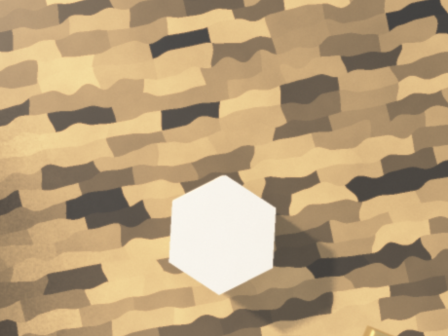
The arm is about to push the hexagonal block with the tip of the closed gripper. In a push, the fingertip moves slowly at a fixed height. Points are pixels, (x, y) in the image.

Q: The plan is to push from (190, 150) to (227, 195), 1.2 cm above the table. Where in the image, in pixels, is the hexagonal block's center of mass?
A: (220, 232)

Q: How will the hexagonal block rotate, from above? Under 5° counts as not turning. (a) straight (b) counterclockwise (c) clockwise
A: c
